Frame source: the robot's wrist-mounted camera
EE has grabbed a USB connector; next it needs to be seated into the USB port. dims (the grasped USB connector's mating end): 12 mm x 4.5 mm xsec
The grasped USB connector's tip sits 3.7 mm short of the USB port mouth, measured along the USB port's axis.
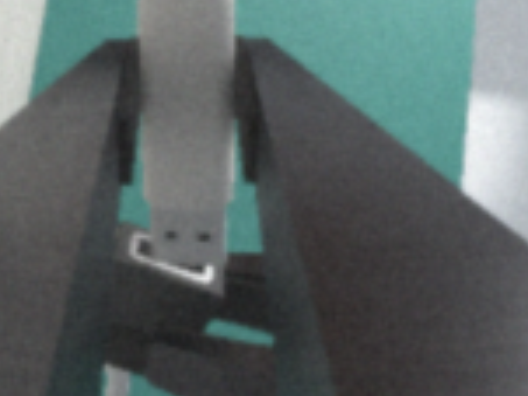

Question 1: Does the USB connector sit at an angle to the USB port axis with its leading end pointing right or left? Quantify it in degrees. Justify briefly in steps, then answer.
Leading end at [189, 258]
30 mm back along its center line: [187, 93]
If it were straight, that would be at [258, 113]
The difference has a component of 73.1 px left
At about 6.54 px/mm, that's 73.1 / 6.54 = 11.2 mm
Its back end leans asin(11.2 / 30) = 22° that way, so its leading end points right
Answer: right, 22 deg

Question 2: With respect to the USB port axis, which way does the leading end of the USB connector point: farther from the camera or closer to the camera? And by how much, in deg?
closer, 1 deg

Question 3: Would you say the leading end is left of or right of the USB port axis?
right

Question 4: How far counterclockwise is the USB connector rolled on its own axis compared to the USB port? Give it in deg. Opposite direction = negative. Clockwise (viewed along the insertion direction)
-3

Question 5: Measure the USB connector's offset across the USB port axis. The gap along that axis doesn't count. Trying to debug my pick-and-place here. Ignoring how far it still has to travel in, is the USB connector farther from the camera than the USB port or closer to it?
Closer
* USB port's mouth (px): [171, 257]
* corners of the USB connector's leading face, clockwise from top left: [155, 249], [225, 252], [224, 267], [151, 263]
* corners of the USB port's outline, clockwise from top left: [139, 236], [206, 259], [205, 277], [135, 254]
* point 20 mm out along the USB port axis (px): [214, 167]
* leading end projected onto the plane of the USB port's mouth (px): [181, 274]
